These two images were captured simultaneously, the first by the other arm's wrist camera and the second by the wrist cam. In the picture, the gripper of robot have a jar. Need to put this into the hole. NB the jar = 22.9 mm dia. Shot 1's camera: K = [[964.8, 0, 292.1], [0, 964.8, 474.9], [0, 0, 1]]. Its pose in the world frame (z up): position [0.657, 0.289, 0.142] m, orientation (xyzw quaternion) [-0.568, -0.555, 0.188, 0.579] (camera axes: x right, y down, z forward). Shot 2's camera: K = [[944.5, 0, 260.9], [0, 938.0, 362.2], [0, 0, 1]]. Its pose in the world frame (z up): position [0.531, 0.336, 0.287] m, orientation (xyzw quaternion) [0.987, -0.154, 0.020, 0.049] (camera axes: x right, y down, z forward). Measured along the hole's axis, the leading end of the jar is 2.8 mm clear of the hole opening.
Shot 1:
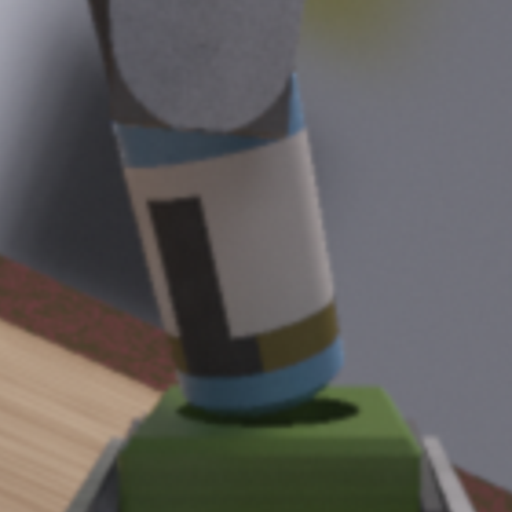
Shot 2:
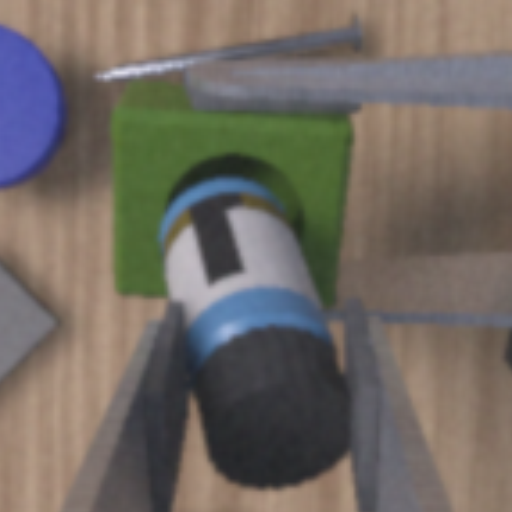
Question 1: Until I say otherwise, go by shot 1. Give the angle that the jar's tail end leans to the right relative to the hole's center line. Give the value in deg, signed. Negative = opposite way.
-11
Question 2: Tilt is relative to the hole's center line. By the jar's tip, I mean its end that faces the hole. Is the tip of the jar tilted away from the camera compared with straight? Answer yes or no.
yes
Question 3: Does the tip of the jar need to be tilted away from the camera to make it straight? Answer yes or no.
no
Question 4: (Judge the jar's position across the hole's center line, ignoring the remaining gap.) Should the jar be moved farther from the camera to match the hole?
No
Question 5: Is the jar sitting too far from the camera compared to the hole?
Yes
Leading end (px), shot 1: [265, 386]
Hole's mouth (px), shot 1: [268, 409]
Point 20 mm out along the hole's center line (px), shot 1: [267, 260]
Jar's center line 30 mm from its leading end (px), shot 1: [218, 167]
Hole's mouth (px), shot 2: [234, 221]
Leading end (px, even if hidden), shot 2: [222, 229]
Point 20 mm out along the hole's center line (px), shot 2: [230, 266]
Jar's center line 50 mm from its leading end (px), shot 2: [279, 423]
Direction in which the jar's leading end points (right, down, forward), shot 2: [-0.19, -0.66, 0.73]
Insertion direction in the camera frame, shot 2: [0.01, -0.51, 0.86]
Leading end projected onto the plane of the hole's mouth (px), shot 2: [223, 223]
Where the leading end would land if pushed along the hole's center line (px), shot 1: [265, 406]
